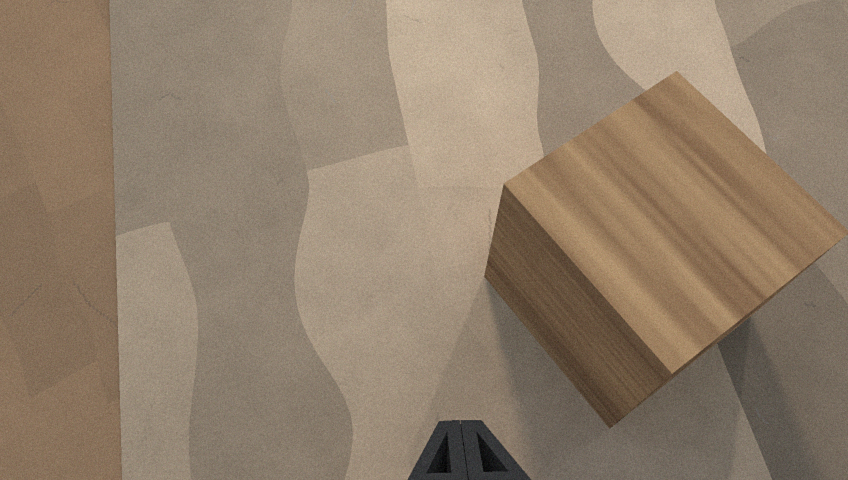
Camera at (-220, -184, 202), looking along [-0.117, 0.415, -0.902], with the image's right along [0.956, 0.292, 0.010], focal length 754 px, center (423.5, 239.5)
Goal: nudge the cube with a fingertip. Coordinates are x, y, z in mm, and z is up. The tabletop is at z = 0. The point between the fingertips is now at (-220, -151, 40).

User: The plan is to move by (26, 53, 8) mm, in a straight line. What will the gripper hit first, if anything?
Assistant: The cube

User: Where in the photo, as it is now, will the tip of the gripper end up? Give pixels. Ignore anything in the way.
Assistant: (633, 240)

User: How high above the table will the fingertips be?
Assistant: 48 mm
